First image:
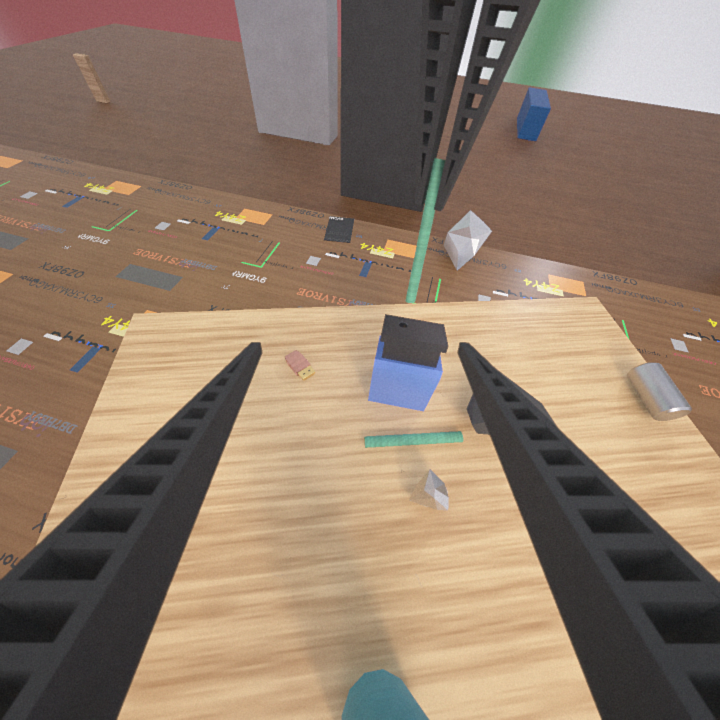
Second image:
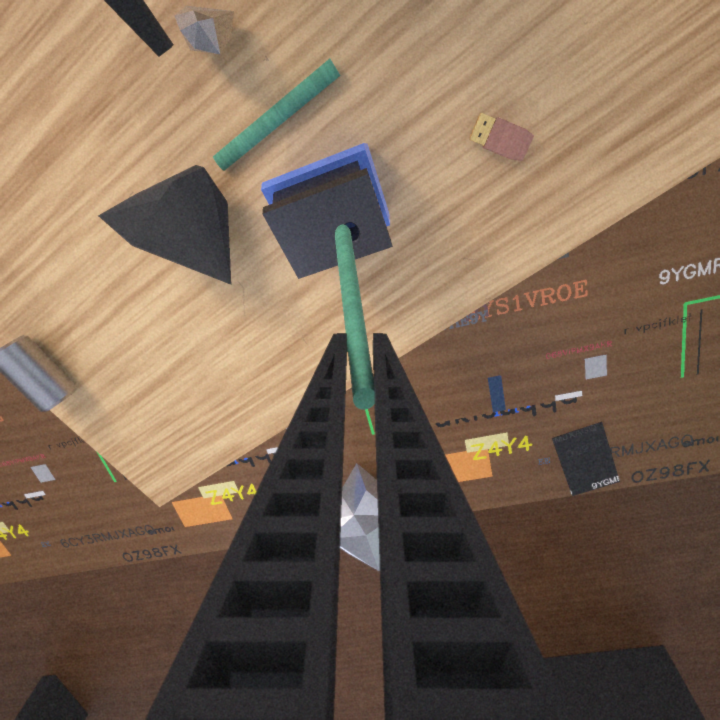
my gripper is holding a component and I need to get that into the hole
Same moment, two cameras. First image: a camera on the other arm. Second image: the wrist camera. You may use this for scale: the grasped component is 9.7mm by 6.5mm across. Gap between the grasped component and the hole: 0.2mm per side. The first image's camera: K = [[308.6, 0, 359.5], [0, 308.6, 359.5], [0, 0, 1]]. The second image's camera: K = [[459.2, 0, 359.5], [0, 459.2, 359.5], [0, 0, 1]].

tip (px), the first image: (410, 300)
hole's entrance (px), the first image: (403, 324)
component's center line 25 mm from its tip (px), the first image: (417, 265)
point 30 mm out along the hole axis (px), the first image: (411, 288)
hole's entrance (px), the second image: (351, 232)
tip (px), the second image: (342, 235)
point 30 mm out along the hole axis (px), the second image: (356, 270)
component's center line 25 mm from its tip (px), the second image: (347, 272)
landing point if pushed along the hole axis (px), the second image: (339, 203)
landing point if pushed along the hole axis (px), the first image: (403, 333)

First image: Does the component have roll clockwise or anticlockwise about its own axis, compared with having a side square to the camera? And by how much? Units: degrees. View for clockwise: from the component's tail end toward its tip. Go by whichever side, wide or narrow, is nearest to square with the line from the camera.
Unclear from this view: probably between 20° clockwise and 14° anticlockwise. A closer look or another angle would help.

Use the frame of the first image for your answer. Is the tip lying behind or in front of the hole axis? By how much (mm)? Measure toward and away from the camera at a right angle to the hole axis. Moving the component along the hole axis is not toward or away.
15.4 mm in front

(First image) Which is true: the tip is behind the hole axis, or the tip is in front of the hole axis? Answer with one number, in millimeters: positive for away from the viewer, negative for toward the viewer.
-15.4

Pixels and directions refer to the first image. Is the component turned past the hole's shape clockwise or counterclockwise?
clockwise

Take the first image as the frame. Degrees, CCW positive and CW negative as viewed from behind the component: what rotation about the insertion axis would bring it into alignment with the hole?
19°

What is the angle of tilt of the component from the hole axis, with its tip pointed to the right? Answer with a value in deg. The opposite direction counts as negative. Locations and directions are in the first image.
1

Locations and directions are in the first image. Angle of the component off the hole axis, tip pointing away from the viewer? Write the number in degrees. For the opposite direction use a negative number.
0

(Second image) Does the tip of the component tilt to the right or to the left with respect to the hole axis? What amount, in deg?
1° left
